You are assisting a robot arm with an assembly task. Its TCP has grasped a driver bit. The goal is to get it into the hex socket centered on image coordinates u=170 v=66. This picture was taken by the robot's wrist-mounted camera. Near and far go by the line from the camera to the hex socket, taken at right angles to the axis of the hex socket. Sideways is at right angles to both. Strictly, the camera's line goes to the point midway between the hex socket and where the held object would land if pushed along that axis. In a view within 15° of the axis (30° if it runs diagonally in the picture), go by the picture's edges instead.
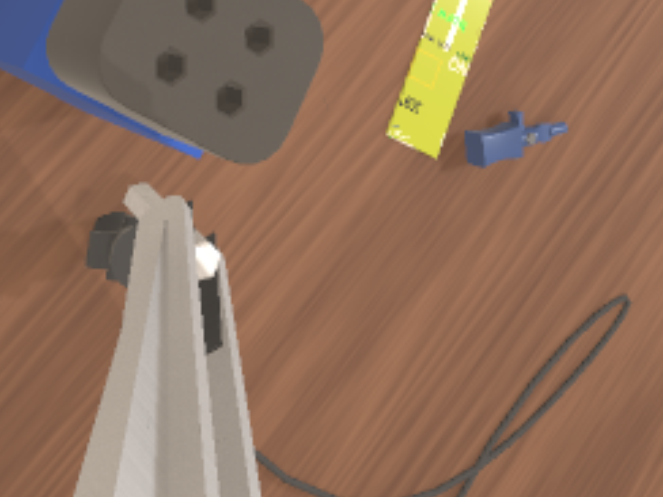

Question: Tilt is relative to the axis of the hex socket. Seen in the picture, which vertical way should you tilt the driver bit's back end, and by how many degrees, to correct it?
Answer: Up, 4°
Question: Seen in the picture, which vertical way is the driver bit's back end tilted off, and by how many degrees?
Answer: Down, 4°
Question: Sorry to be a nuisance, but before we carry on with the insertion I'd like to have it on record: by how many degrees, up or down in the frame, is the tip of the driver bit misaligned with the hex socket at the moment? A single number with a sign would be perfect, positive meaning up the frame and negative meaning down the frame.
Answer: +4°
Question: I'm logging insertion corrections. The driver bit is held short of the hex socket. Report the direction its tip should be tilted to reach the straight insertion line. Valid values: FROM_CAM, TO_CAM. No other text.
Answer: TO_CAM
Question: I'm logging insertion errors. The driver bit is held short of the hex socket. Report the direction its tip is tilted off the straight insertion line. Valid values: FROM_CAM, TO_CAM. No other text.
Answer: FROM_CAM
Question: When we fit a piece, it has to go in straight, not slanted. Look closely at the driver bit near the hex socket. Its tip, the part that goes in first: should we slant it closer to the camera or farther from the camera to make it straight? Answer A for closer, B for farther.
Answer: A
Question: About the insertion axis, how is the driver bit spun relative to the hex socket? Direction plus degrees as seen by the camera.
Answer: CW 23°
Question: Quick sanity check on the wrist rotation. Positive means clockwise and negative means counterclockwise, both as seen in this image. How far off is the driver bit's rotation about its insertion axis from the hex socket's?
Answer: 23°
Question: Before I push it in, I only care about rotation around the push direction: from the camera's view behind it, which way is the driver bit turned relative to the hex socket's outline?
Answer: Clockwise
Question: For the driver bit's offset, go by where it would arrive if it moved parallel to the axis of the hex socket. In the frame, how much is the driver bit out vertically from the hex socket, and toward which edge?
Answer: 28.1 mm, toward the bottom edge
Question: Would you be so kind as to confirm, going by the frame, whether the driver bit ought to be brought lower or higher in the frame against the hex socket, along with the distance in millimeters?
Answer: Higher, 28.1 mm
